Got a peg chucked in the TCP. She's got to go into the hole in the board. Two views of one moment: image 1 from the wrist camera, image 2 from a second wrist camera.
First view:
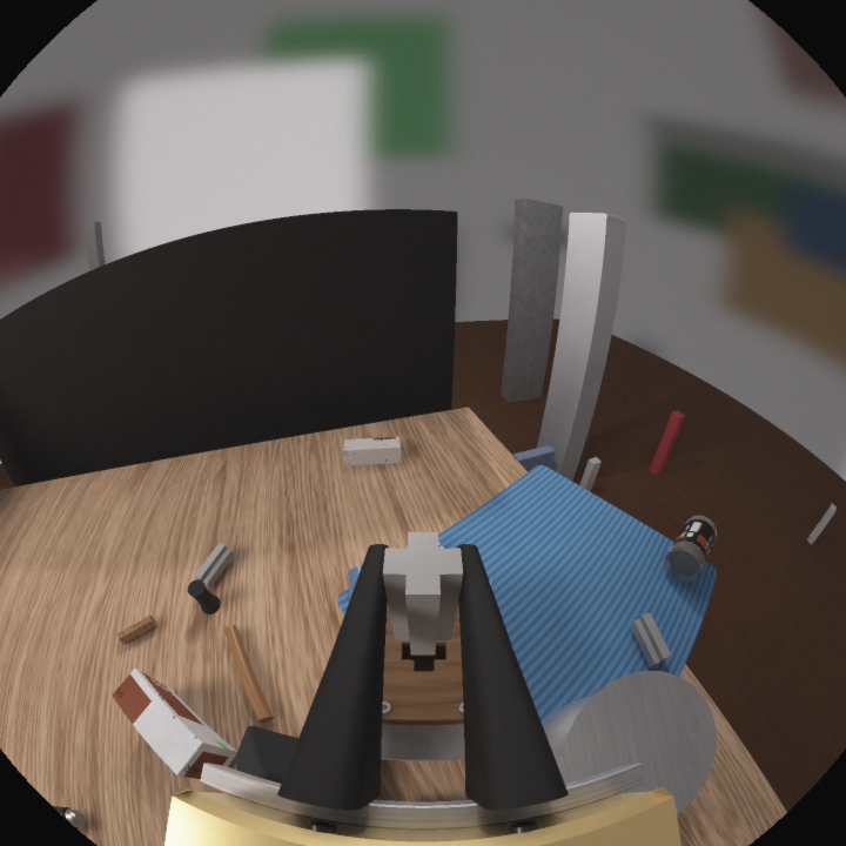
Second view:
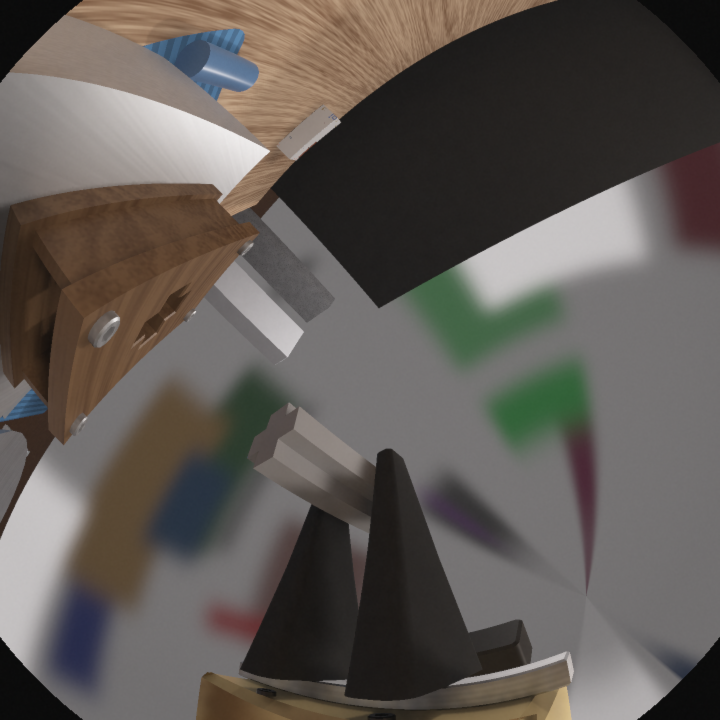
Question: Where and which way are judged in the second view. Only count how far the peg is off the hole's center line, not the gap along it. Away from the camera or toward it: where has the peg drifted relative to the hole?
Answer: Toward it

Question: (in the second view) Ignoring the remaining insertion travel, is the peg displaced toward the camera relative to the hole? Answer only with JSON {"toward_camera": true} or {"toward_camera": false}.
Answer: {"toward_camera": true}

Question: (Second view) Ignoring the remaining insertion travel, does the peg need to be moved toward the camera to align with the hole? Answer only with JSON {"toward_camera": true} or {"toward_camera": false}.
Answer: {"toward_camera": false}

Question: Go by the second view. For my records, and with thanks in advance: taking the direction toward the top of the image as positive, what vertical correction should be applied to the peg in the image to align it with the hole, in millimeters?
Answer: +3.9 mm

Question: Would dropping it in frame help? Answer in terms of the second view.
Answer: No
